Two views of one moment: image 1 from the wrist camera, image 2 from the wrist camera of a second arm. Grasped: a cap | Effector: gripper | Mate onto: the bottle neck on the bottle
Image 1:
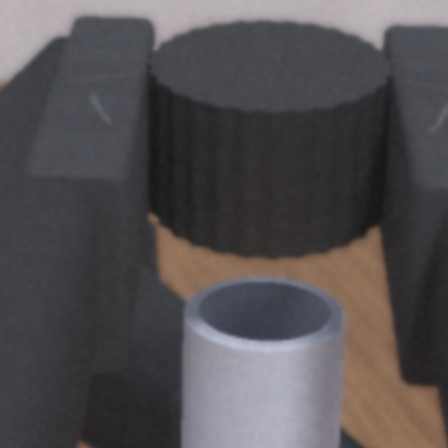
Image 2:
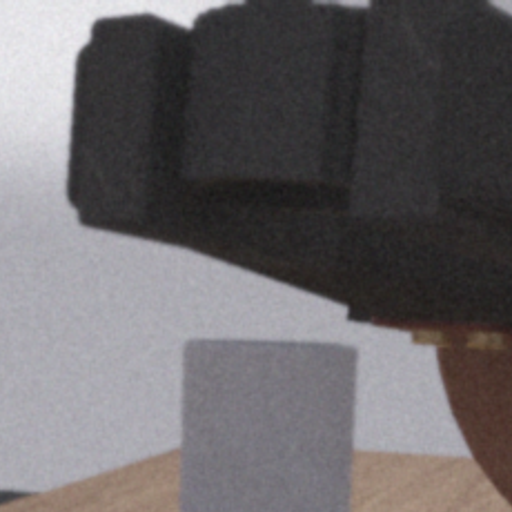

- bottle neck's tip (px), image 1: (264, 310)
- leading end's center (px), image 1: (266, 201)
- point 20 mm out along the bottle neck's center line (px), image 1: (271, 90)
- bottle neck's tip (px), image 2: (270, 342)
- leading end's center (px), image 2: (299, 196)
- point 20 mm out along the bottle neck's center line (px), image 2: (280, 76)
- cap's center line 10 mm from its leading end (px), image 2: (311, 64)
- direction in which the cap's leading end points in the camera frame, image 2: [-0.09, 0.98, 0.16]
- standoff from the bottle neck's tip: 11 mm
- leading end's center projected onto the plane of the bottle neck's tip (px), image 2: (293, 342)
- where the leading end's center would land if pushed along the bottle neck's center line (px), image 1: (262, 326)
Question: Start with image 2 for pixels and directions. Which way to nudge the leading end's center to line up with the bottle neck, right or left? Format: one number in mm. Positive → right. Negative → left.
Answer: -2
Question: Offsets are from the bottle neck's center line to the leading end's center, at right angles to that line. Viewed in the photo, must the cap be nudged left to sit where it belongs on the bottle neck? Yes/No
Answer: Yes
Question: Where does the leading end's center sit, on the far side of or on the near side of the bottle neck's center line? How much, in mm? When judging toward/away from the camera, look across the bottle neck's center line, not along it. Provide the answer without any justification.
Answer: far side, 2 mm
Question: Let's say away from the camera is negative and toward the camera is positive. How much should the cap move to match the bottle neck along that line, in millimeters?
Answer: +2 mm
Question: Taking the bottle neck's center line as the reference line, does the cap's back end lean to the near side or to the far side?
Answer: far side
